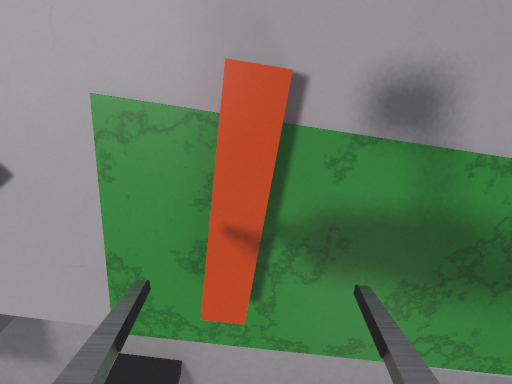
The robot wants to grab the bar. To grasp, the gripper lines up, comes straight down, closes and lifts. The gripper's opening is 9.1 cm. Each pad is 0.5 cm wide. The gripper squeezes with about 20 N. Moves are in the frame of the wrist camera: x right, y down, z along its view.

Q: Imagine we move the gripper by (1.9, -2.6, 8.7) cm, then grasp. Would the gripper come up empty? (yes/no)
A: yes

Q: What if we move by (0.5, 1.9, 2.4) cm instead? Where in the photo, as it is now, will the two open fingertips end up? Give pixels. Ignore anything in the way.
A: (177, 304) and (348, 307)

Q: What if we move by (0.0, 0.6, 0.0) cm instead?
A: (150, 297) and (354, 302)

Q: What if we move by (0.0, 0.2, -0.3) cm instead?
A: (147, 290) and (356, 295)

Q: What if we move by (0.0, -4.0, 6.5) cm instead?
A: (187, 193) and (320, 196)

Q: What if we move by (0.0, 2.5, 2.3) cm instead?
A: (167, 316) and (338, 320)

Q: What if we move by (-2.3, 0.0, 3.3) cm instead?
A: (133, 264) and (293, 268)
